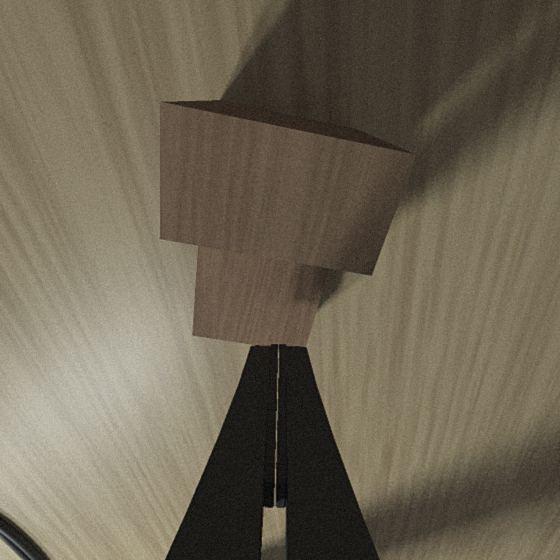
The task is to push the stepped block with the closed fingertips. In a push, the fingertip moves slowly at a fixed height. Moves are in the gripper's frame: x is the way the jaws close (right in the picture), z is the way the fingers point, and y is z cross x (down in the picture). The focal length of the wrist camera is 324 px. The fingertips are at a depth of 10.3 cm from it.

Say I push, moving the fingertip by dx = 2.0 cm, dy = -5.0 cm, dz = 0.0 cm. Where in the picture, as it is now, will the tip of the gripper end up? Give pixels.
[366, 202]

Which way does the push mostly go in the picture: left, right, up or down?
up

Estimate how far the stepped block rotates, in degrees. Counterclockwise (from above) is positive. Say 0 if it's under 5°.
14

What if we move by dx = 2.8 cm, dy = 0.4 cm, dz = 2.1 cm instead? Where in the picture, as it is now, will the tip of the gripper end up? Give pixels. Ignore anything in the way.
[353, 327]

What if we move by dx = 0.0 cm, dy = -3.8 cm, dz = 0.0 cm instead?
[281, 244]

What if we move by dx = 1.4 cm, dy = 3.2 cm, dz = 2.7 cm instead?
[310, 369]

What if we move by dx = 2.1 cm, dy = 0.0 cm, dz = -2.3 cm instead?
[358, 421]

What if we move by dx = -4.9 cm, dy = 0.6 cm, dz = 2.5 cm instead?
[154, 319]
